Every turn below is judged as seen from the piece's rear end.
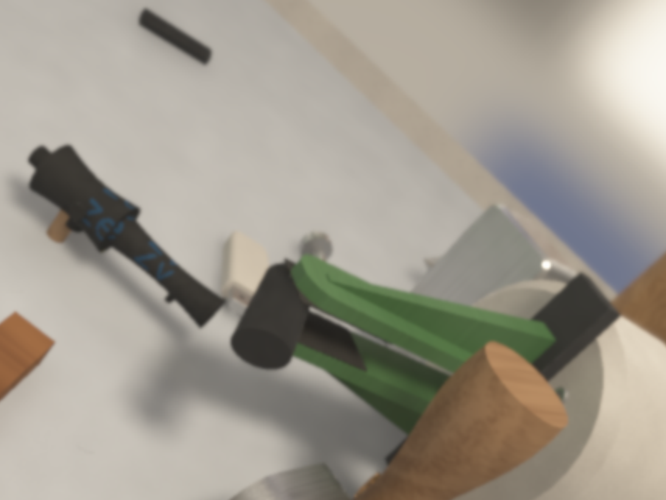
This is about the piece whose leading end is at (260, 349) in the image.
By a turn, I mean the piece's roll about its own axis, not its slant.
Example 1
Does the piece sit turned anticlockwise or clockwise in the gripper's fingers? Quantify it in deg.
19° clockwise
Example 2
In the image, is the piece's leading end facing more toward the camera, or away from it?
toward
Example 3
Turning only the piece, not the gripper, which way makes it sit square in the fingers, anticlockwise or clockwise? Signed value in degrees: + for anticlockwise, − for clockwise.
19
